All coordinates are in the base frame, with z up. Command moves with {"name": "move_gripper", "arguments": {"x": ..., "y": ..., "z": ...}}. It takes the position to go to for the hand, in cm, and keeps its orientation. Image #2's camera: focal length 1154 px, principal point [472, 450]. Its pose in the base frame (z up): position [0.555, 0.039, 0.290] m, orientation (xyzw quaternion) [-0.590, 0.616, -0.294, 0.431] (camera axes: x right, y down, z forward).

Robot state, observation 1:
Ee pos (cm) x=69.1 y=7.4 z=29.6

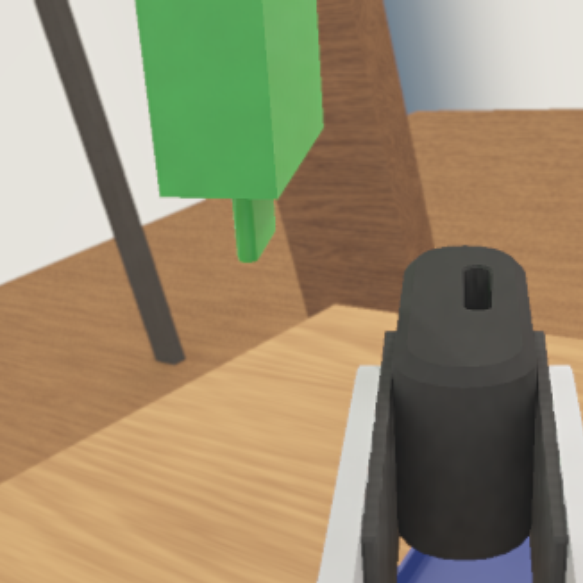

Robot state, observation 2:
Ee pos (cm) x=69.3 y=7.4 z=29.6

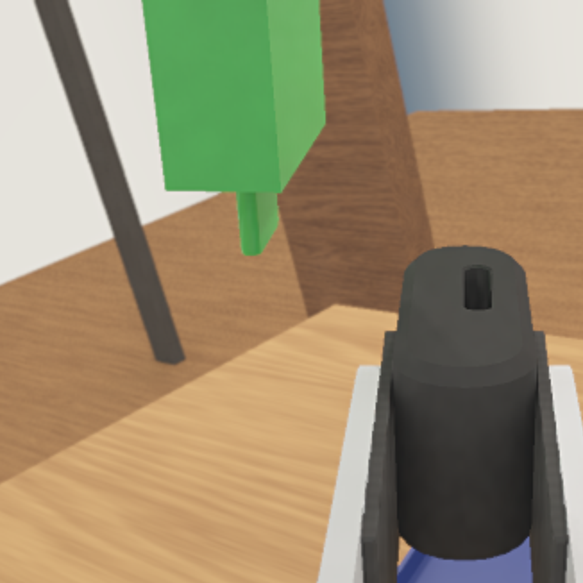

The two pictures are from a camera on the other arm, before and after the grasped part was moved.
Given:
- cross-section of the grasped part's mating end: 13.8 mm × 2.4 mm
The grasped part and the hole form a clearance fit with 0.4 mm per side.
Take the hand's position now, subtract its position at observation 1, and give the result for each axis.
x=0.2 y=0.0 z=0.0
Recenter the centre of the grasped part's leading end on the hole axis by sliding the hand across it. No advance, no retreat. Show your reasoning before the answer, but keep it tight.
Now at x=69.3 y=7.4 z=29.6
Move by x=-0.9 y=-2.7 z=-0.5
x: 69.3 - 0.9 = 68.4
y: 7.4 - 2.7 = 4.7
z: 29.6 - 0.5 = 29.1
So: {"name": "move_gripper", "arguments": {"x": 68.4, "y": 4.7, "z": 29.1}}
